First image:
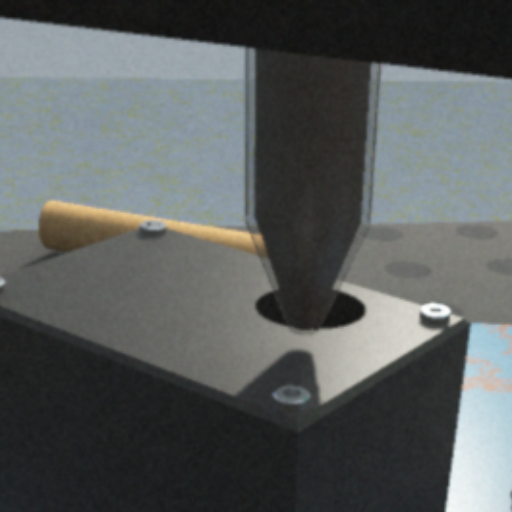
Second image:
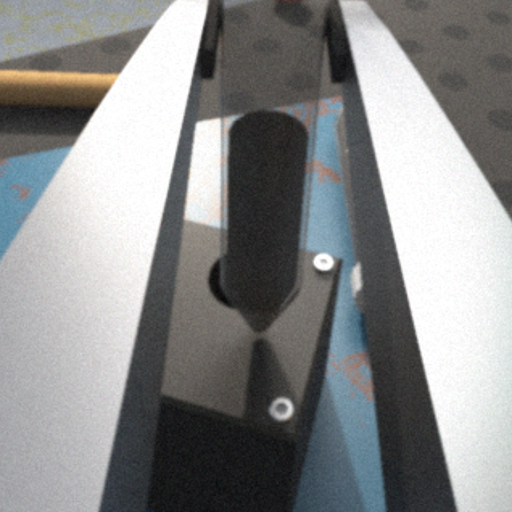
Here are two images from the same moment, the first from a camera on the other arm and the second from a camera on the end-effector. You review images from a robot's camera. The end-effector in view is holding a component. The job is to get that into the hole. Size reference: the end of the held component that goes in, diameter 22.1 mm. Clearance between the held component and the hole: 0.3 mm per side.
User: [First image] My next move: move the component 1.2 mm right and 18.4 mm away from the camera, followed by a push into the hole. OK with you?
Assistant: Yes. It's already straight, so go ahead.
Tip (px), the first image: x=303, y=329
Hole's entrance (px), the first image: x=310, y=307
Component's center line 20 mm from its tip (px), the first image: x=307, y=221
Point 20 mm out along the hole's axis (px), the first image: x=314, y=207
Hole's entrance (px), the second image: x=244, y=278
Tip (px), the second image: x=259, y=324
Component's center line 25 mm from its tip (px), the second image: x=262, y=264
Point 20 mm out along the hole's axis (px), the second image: x=246, y=233
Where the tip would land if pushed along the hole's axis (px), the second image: x=259, y=330
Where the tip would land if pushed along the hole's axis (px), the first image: x=303, y=344

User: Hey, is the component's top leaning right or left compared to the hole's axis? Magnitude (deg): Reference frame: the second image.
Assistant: 0 deg

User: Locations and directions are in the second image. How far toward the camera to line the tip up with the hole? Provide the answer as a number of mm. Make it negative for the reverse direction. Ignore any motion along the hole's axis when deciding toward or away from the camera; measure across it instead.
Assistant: -17.7

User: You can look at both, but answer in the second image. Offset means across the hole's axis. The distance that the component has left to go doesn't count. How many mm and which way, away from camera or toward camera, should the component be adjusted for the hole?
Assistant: 17.7 mm away from the camera.
